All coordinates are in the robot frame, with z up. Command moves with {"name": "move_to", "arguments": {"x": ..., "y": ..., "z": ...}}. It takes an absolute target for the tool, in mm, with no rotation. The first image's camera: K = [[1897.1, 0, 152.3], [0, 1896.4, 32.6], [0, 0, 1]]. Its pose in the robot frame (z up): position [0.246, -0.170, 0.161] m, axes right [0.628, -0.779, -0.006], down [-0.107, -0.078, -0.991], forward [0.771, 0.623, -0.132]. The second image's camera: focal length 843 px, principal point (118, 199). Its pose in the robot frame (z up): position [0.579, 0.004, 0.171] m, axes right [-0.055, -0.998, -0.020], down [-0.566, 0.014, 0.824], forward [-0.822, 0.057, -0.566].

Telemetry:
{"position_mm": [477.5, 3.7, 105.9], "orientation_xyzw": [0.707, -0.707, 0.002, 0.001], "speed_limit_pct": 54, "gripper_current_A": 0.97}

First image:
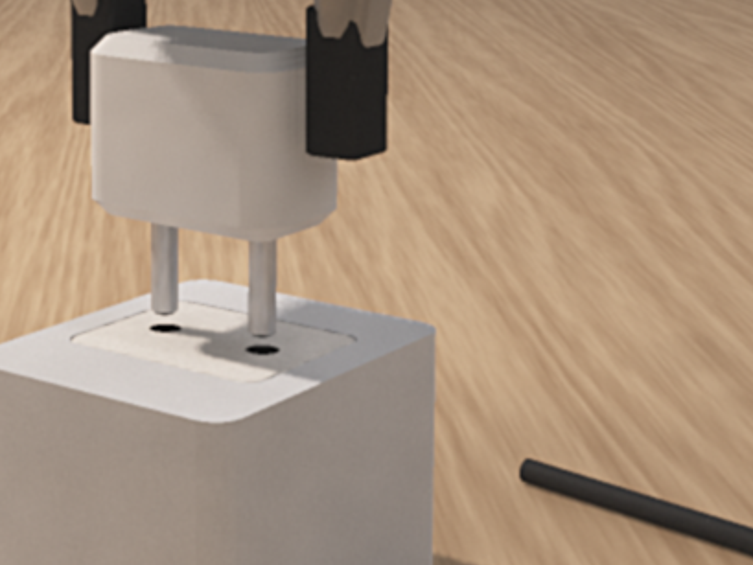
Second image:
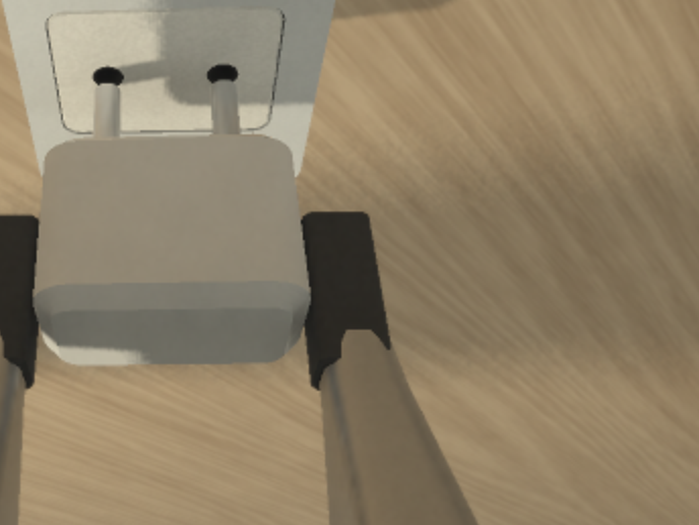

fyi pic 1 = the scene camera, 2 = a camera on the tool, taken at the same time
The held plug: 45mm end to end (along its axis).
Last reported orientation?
[0.707, -0.707, 0.002, 0.001]
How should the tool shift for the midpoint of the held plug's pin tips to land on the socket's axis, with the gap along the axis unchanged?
{"name": "move_to", "arguments": {"x": 477.7, "y": 3.7, "z": 105.9}}
